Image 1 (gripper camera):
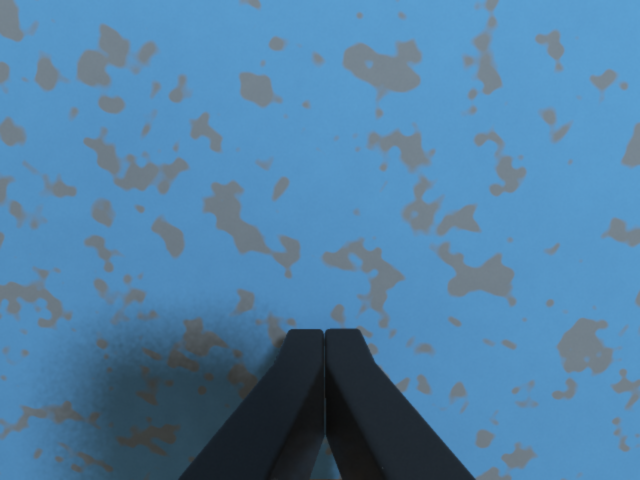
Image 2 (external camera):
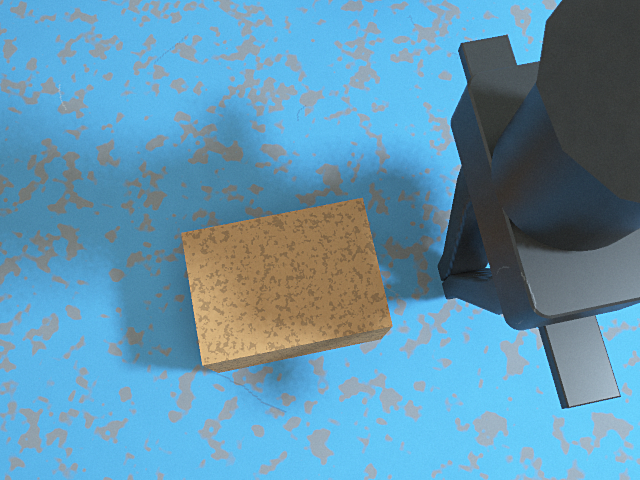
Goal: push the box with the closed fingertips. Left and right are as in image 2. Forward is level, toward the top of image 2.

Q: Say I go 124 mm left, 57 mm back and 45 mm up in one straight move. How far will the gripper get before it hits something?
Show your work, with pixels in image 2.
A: Path of the gripper's tip: [460, 278] to [182, 394]
Height above the table: 12 mm to 57 mm
After 36 mm, a finger hits the box at [379, 268].
Answer: About 36 mm
